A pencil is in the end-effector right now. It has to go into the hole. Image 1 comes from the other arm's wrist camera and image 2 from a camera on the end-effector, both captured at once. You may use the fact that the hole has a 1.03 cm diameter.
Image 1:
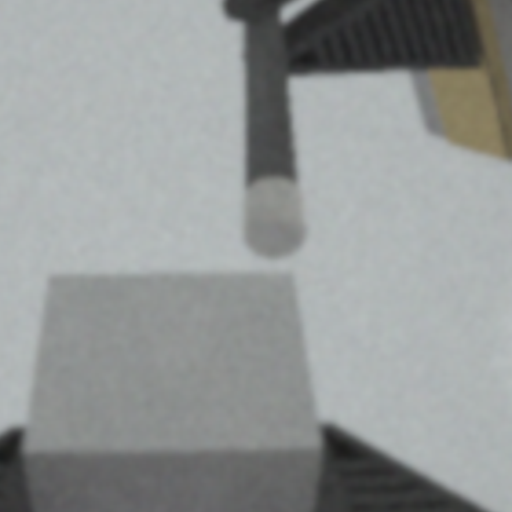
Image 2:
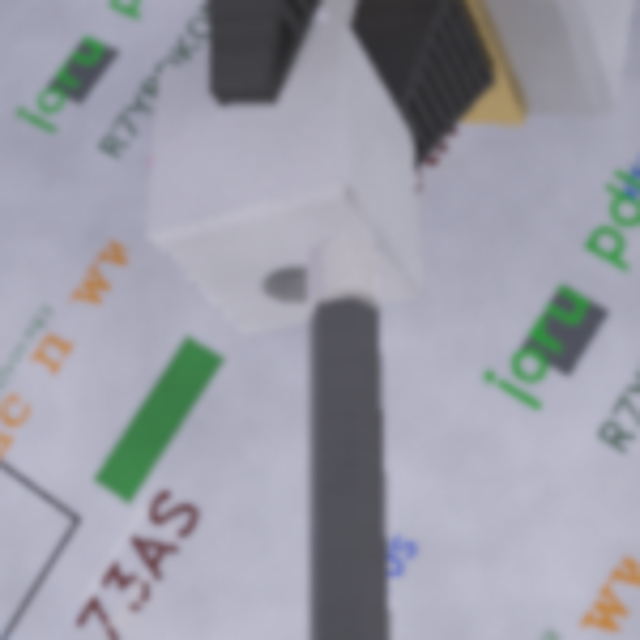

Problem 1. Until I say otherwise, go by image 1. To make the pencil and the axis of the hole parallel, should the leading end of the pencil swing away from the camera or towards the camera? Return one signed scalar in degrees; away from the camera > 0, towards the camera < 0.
-1
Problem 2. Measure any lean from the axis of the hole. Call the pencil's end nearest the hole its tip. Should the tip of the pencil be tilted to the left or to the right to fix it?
The tip should be tilted to the right.
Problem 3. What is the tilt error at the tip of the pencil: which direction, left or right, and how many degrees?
Left, 4°
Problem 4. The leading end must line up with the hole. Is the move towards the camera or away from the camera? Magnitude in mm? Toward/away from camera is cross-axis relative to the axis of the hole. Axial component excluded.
away, 12.9 mm
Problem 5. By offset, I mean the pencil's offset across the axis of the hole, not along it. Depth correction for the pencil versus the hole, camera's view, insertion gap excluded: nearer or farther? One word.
farther
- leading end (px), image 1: (275, 238)
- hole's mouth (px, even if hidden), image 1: (143, 359)
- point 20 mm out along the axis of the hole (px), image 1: (145, 272)
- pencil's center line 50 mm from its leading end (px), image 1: (266, 75)
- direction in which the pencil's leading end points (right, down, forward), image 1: [-0.07, 0.59, -0.81]
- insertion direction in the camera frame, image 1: [0.00, 0.58, -0.82]
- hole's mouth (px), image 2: (296, 285)
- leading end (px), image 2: (342, 252)
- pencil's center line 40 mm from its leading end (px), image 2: (348, 551)
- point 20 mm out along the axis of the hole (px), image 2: (297, 409)
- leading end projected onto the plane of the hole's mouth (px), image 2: (340, 196)
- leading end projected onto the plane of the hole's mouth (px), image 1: (281, 276)
